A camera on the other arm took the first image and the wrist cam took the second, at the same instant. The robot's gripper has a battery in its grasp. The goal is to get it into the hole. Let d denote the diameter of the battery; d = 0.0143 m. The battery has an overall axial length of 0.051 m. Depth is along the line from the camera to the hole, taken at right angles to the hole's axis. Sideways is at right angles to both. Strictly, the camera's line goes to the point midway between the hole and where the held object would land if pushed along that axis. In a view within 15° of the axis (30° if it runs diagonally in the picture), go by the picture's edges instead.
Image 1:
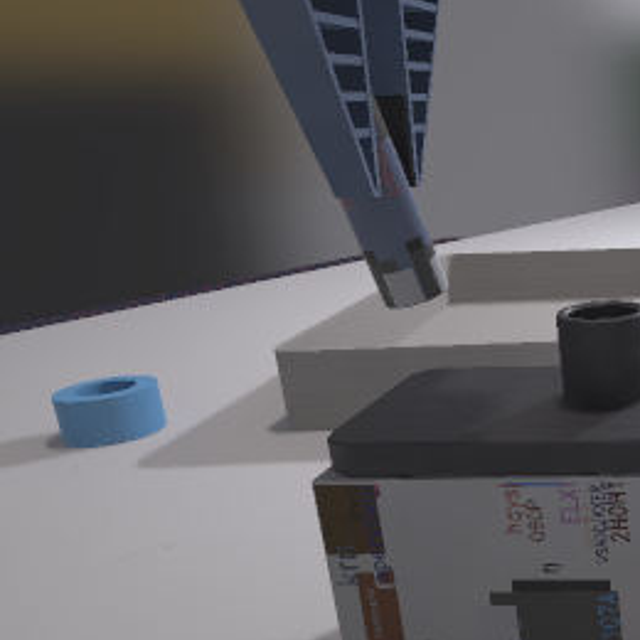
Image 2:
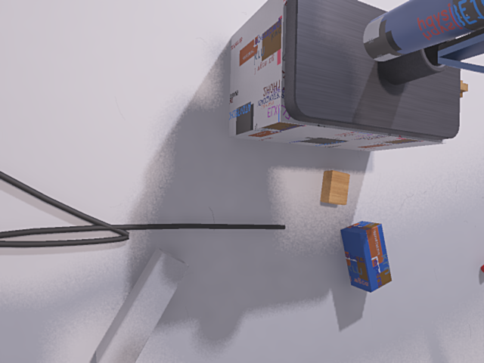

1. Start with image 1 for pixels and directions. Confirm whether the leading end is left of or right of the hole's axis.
left
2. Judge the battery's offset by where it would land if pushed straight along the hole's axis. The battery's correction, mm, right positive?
40.4 mm
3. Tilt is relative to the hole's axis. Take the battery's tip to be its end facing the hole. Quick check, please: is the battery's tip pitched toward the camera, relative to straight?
No
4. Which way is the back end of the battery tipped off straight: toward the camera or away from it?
The back end is tipped toward the camera.
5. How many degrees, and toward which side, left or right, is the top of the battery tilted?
13 degrees, left
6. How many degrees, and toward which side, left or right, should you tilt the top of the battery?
13 degrees, right
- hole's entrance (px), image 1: (602, 310)
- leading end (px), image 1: (418, 296)
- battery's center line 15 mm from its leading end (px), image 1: (392, 234)
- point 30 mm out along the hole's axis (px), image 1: (591, 181)
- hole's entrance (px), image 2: (436, 45)
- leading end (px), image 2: (380, 39)
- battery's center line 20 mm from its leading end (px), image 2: (428, 19)
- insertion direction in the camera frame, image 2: [-0.44, 0.00, 0.90]
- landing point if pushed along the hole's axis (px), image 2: (367, 46)
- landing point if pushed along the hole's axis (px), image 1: (421, 322)
